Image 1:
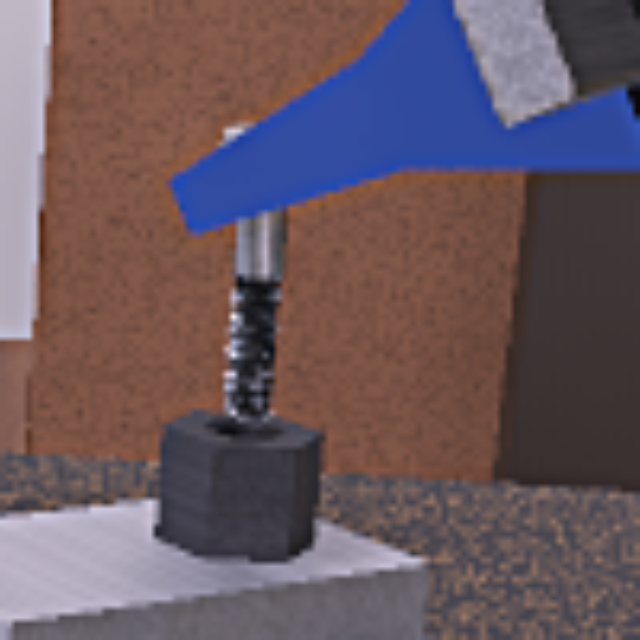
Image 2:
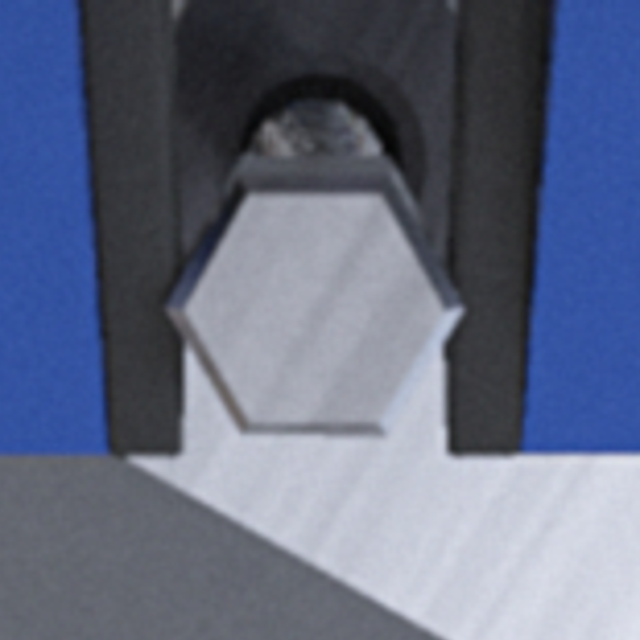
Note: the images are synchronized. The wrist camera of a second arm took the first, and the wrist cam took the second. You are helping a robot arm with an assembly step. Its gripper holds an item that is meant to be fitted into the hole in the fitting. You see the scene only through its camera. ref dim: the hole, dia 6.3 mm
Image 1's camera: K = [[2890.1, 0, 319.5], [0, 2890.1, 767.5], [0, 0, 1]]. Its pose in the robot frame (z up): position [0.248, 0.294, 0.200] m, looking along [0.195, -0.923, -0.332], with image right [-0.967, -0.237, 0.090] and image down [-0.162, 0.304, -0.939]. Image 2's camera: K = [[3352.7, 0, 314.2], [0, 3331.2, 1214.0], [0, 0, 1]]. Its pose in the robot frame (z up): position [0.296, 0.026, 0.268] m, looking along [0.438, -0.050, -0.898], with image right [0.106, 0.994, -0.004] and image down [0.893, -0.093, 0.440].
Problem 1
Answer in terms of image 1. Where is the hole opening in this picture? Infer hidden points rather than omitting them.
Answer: [244, 428]
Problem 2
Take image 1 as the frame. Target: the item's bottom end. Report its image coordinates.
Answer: [246, 414]
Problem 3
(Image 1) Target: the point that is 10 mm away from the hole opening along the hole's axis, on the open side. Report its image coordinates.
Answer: [252, 328]
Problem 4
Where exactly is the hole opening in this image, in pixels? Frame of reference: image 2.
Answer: [319, 162]
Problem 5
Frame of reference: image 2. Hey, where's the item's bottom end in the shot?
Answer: [314, 166]
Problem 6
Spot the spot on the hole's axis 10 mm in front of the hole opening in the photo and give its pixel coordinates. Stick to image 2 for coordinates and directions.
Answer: [319, 207]
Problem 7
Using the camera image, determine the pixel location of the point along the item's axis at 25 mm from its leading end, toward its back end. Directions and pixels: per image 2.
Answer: [314, 294]
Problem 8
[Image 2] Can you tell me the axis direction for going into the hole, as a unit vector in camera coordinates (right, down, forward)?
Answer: [0.00, -0.44, 0.90]
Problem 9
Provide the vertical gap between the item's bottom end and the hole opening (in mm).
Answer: 1 mm
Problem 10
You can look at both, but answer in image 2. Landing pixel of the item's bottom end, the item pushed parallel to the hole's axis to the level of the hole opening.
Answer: [314, 161]
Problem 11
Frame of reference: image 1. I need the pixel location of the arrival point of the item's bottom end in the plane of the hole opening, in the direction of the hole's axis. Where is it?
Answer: [245, 428]
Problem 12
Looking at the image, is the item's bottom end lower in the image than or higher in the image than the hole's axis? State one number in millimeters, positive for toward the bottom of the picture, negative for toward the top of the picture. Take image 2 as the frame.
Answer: 0
